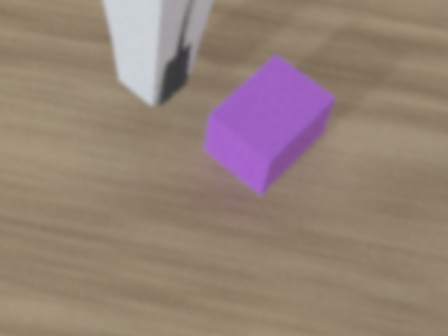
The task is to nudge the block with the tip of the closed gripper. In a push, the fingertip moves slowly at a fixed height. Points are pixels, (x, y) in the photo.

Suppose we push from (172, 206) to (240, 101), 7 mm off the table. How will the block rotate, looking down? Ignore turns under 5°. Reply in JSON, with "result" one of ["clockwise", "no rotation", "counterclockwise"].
{"result": "clockwise"}
